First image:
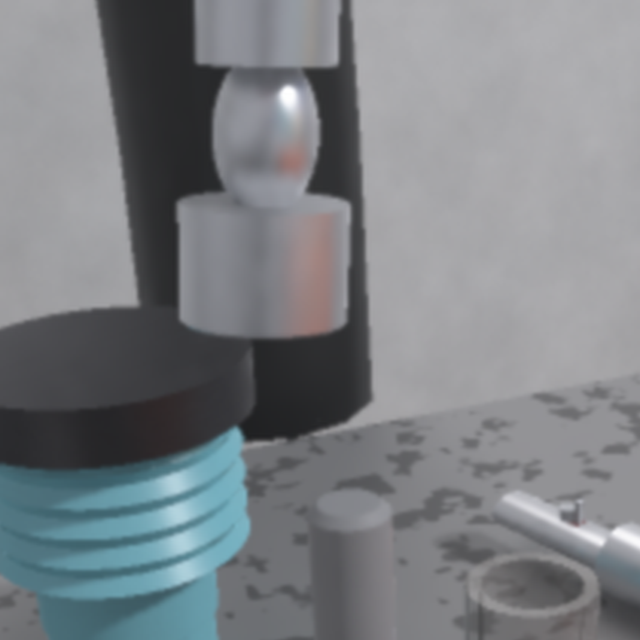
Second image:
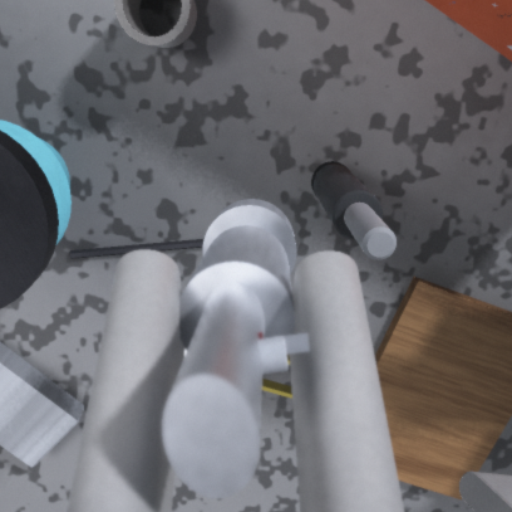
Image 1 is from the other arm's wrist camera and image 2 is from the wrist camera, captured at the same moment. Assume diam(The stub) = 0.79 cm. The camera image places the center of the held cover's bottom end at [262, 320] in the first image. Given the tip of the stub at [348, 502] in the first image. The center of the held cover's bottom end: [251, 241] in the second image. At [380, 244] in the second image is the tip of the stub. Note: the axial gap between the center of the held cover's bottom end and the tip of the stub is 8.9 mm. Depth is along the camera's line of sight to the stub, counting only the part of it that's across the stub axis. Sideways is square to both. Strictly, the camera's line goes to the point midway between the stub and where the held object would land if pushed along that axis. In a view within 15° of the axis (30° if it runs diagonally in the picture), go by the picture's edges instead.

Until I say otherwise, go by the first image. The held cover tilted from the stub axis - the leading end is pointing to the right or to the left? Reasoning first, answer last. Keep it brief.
Leading end at [262, 320]
20 mm back along its center line: [265, 129]
If it were straight, that would be at [249, 132]
The difference has a component of 15.9 px to the right
At about 9.73 px/mm, that's 15.9 / 9.73 = 1.6 mm
Its tail end leans asin(1.6 / 20) = 5° that way, so its leading end points to the left
=> left
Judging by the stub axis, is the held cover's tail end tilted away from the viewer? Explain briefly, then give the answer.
If it were straight, the held cover would be seen about 72° from end-on
It's seen about 77° from end-on
Its tail end leans 77 - 72 = 5° away from the viewer, so its leading end points toward the viewer
=> yes
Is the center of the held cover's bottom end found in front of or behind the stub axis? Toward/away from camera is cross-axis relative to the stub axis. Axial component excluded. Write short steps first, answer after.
The first image: leading end at [262, 320], stub at [348, 502]
The second image: leading end at [251, 241], stub at [380, 244]
Let g be the gap along the axis, d the offset away from the first image's camera, and s the offset to the right in the first image
s ≈ -7.5 mm
In the first image it looks 20.2 mm out along the axis: 0.9 g + 0.43 d + 0.01 s = 20.2
In the second image it looks -16.8 mm out along the axis: 0.35 g - 0.82 d - 0.46 s = -16.8
Solving: g = 8.9 mm, d = 28.5 mm
=> behind
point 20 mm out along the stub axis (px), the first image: [339, 292]
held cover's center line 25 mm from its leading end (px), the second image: [246, 265]
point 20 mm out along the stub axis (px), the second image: [402, 272]
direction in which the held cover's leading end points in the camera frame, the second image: [0.04, -0.25, 0.97]
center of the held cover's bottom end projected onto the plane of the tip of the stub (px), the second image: [250, 231]
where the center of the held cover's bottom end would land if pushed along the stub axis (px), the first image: [268, 396]
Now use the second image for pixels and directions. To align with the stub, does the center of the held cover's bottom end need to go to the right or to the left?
right
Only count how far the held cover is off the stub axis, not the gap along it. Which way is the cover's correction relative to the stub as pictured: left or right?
Right
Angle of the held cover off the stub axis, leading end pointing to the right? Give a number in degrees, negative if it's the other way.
0
